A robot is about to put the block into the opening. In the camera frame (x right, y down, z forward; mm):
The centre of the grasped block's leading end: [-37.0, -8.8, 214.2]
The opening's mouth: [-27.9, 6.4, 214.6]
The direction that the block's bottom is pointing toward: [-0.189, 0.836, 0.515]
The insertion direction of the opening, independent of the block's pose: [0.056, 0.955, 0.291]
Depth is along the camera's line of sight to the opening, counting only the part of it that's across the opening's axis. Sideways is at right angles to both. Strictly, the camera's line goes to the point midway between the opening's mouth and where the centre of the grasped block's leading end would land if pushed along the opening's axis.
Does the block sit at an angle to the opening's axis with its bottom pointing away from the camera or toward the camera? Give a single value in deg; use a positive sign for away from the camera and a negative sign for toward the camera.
17
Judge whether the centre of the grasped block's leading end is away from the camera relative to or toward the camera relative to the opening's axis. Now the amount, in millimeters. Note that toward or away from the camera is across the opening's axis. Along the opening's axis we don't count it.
5 mm away
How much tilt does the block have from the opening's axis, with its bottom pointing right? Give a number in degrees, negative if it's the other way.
-11
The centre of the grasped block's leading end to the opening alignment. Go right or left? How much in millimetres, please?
7 mm right
